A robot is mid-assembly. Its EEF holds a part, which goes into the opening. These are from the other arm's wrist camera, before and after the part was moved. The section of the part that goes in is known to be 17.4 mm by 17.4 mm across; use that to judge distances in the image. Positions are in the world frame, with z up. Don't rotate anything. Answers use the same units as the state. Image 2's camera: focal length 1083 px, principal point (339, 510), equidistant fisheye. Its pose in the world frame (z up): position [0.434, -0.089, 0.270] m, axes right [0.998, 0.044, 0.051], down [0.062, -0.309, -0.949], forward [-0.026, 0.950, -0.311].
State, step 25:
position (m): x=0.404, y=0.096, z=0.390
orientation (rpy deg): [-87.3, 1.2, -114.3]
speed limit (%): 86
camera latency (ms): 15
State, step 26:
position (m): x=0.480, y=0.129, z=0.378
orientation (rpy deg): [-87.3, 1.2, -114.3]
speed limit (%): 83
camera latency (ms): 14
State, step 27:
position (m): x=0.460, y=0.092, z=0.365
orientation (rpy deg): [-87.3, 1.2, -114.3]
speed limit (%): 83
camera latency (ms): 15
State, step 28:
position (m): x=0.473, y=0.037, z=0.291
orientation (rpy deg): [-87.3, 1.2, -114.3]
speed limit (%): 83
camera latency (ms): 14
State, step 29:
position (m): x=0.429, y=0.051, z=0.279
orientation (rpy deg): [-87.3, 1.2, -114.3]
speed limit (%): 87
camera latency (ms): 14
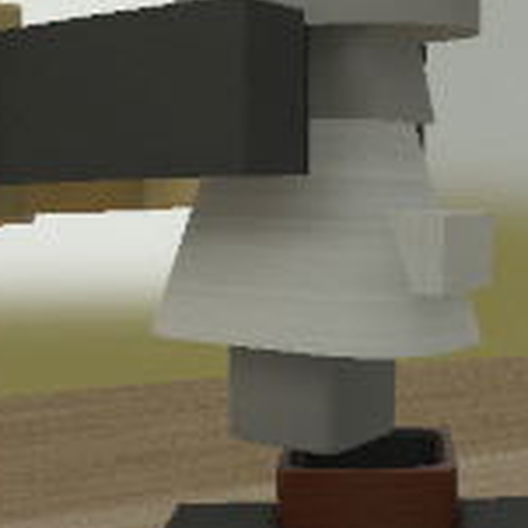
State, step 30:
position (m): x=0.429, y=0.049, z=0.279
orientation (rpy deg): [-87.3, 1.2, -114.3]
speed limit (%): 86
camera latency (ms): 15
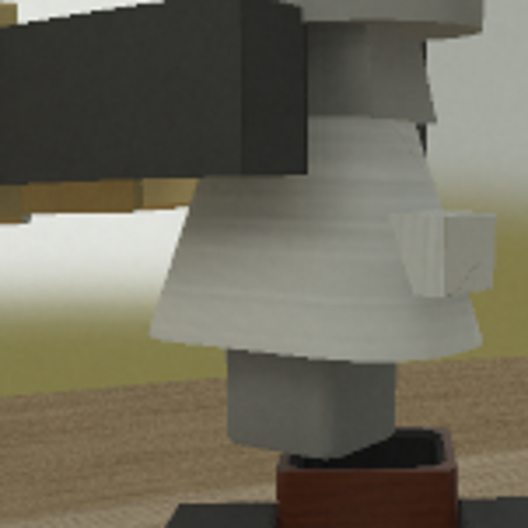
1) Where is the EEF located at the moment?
x=0.429, y=0.049, z=0.279
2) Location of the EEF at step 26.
x=0.480, y=0.129, z=0.378
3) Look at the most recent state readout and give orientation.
[-87.3, 1.2, -114.3]
